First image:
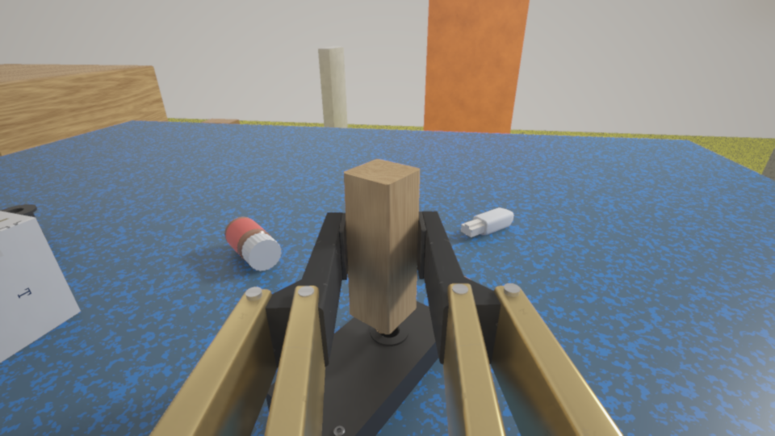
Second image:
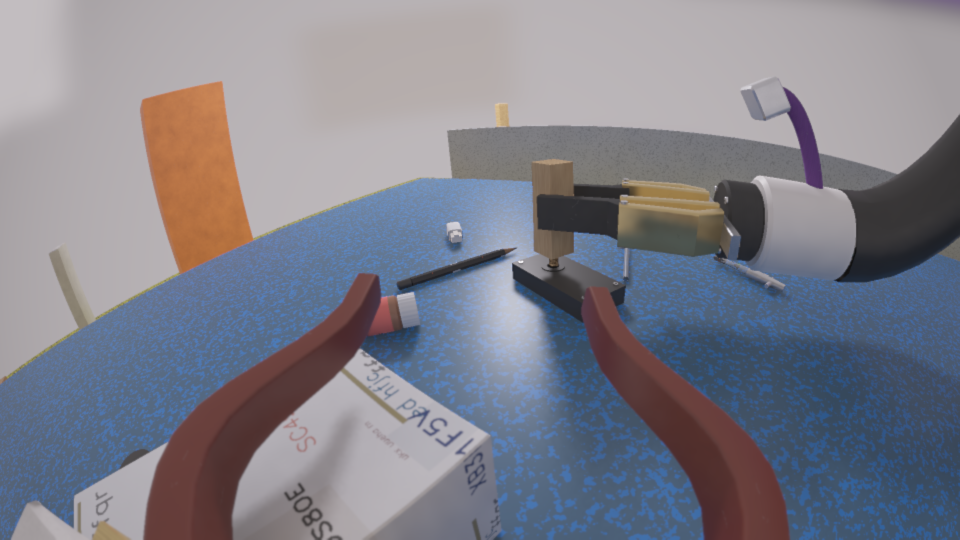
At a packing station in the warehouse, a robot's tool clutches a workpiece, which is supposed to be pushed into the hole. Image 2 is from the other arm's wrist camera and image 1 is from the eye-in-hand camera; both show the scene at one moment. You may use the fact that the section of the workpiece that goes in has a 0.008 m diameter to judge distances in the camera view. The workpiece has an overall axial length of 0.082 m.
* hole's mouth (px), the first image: x=389, y=330
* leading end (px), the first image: x=383, y=328
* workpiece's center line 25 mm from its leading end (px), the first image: x=382, y=287
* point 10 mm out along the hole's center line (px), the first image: x=389, y=314
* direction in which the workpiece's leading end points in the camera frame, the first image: [0.00, 0.89, 0.46]
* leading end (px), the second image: x=553, y=264
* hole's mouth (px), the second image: x=553, y=265
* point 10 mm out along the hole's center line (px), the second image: x=553, y=254
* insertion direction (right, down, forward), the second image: [0.08, 0.90, 0.43]
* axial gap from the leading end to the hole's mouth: 2.5 mm
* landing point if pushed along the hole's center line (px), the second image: x=553, y=267
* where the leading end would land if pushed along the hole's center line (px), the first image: x=383, y=332

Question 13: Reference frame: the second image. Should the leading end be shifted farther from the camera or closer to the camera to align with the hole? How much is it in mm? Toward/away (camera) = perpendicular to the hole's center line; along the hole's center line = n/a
3.2 mm farther

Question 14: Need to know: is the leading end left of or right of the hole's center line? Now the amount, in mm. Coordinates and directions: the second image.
0.6 mm right

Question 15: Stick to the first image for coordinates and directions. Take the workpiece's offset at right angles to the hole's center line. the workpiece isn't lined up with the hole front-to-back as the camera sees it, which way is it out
forward, toward the camera

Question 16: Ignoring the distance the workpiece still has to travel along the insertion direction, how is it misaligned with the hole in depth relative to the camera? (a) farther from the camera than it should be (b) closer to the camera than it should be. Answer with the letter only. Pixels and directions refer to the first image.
b
